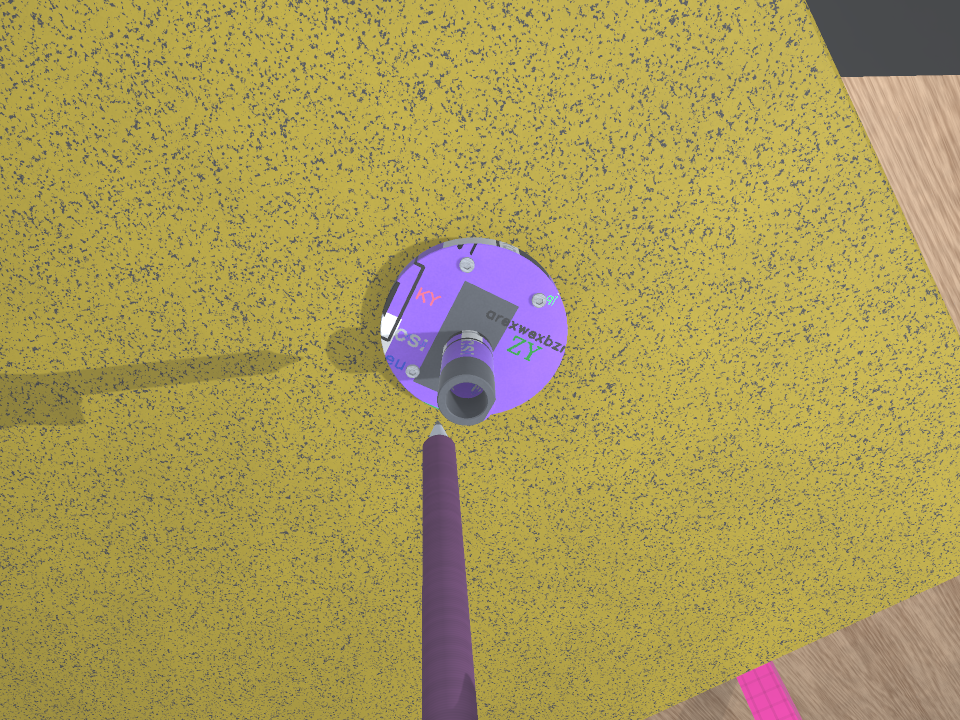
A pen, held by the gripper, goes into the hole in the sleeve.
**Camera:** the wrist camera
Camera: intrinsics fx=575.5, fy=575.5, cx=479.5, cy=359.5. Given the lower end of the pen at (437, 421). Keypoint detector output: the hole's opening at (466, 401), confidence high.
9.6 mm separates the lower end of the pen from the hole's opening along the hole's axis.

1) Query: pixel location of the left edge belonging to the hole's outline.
(445, 399)
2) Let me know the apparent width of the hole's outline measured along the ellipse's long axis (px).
41 px
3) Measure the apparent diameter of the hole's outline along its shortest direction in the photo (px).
36 px
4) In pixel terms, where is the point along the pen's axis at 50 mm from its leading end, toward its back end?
(442, 536)
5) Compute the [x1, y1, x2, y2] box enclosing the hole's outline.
[445, 383, 486, 418]
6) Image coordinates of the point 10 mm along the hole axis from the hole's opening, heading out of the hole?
(465, 416)
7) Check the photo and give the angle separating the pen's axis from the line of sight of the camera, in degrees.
34°
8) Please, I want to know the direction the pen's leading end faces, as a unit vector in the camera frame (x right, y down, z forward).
[-0.09, -0.46, 0.88]
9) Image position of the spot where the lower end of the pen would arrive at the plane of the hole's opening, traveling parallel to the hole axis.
(439, 406)
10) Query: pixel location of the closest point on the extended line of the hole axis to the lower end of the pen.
(465, 416)
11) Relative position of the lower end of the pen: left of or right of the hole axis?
Left
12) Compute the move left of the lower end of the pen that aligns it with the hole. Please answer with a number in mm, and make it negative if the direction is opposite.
-9
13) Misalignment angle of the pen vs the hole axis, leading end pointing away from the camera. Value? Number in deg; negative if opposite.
-2
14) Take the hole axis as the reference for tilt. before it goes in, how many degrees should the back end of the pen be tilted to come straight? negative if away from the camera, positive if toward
+2°
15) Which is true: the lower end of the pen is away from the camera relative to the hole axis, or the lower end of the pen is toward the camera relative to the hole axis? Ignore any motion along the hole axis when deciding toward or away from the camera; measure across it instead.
Away
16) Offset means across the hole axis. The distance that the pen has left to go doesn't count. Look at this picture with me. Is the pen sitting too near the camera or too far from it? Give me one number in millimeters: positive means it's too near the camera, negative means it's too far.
-3 mm
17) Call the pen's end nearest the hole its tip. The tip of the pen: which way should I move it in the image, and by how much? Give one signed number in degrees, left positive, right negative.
-5°
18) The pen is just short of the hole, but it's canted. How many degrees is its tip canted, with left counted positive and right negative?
+5°
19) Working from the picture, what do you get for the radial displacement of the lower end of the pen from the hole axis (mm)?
9 mm
